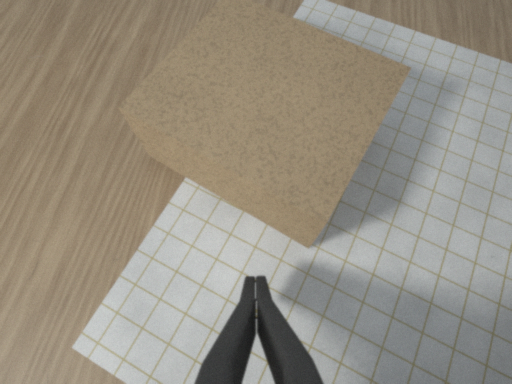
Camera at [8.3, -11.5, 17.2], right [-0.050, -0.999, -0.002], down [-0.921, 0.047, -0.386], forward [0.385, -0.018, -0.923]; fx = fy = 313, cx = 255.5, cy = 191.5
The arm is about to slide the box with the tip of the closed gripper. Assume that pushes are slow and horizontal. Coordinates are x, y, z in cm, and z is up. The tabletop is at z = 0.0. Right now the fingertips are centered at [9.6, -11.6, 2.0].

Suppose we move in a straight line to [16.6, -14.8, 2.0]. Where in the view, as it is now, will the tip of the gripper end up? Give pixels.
[308, 156]

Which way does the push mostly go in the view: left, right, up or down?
up

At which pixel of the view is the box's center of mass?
[267, 115]

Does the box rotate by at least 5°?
Yes.

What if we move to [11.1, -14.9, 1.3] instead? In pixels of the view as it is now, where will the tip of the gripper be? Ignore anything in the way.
[319, 259]
